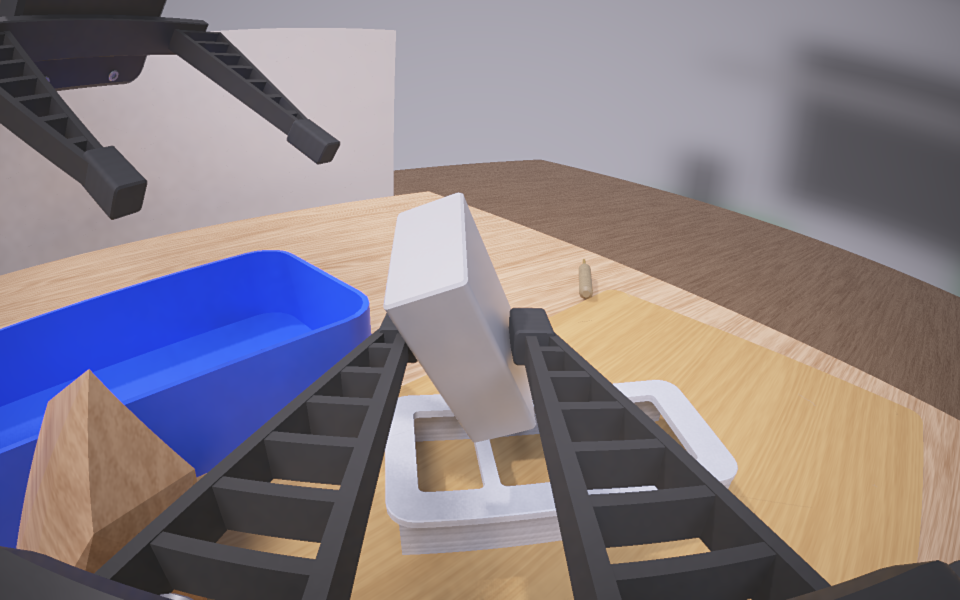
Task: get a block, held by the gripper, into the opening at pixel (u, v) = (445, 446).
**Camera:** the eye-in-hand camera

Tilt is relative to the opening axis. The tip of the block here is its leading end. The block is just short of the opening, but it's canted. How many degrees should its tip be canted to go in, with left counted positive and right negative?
+22°

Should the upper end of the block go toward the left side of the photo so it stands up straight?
No

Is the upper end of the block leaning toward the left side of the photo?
Yes

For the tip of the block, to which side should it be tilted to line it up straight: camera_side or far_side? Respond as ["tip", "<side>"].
["tip", "camera_side"]

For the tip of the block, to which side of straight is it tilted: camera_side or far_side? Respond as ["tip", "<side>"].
["tip", "far_side"]

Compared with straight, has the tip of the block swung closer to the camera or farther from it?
farther

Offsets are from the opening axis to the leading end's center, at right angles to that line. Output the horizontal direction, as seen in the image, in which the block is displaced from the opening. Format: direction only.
right

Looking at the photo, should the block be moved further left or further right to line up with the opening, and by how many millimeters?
Further left, 15.1 mm

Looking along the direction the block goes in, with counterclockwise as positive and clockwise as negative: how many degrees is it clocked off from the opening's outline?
-8°

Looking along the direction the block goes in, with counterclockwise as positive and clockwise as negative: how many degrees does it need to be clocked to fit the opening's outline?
8°

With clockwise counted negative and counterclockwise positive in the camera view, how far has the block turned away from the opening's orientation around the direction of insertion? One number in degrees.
-8°
